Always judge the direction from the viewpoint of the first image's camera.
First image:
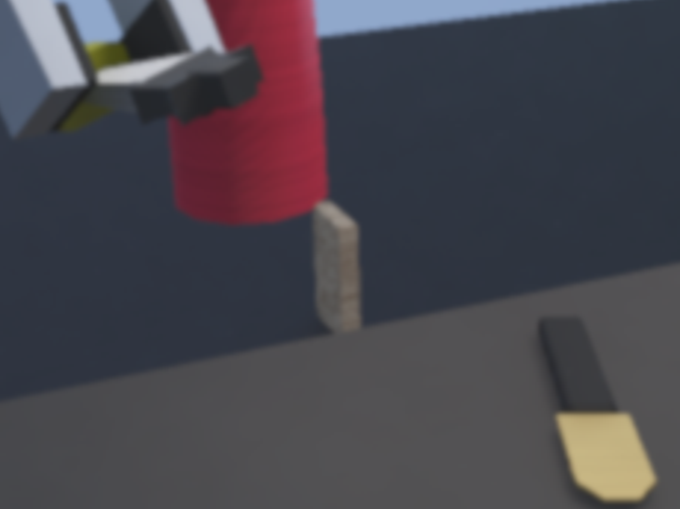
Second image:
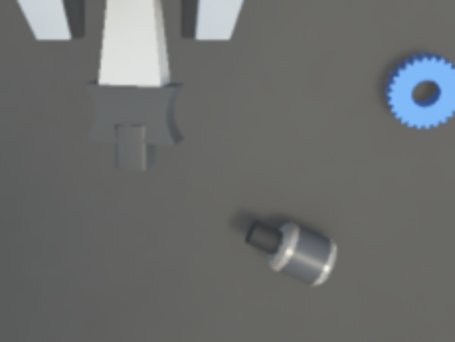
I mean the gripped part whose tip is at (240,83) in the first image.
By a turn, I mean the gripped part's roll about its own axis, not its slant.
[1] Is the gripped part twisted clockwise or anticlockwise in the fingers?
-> anticlockwise
